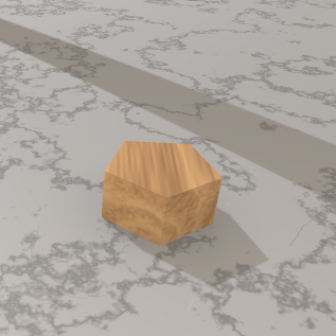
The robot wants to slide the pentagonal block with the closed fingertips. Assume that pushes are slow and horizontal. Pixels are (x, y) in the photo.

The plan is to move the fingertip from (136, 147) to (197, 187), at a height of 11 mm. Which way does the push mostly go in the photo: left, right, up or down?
right

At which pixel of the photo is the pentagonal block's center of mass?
(158, 188)

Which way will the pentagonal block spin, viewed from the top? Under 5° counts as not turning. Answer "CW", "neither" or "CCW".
CW
